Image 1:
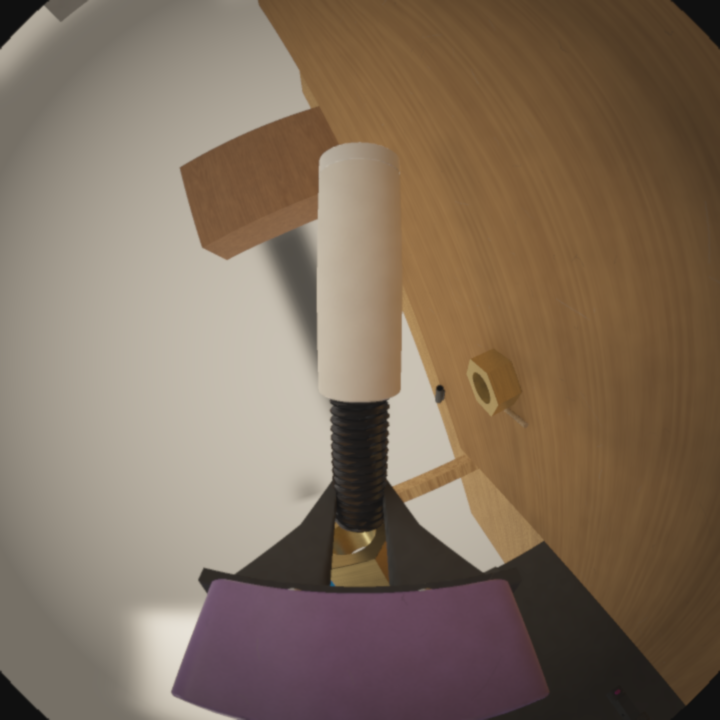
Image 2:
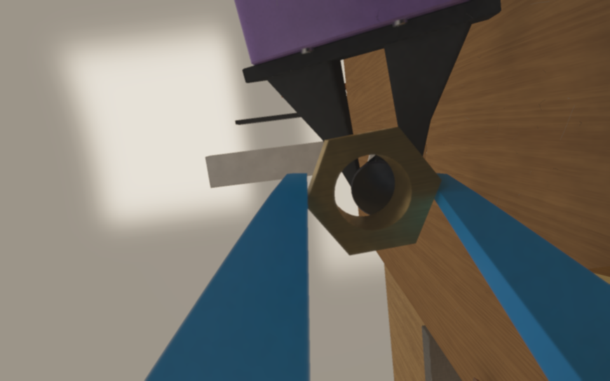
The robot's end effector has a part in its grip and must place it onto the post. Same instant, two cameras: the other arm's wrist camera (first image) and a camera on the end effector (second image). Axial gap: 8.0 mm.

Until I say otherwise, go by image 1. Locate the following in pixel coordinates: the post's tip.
(359, 517)
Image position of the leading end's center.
(350, 536)
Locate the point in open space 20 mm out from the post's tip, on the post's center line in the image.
(359, 546)
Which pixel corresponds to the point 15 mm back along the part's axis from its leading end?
(362, 556)
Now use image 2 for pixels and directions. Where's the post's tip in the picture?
(378, 190)
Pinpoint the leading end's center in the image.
(362, 184)
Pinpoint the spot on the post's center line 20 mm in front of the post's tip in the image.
(370, 203)
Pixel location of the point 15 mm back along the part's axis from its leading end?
(370, 190)
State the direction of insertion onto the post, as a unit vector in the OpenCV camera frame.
[0.35, -0.23, 0.91]
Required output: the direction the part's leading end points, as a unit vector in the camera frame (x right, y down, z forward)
[0.00, -0.15, 0.99]
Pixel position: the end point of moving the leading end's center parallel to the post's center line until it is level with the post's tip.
(366, 180)
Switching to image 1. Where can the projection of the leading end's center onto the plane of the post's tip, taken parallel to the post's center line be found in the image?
(350, 523)
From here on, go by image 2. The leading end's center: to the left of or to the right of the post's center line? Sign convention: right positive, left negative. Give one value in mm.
-5.1
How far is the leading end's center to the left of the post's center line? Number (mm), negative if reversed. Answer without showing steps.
5.1
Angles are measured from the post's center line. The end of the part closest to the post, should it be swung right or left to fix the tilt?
It should be swung right.
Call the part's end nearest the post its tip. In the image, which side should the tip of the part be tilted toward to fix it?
Right
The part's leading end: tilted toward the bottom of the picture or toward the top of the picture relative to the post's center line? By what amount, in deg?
down, 5°
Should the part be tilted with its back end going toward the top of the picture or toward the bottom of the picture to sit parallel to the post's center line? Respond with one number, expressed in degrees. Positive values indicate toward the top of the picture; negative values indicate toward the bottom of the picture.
-5
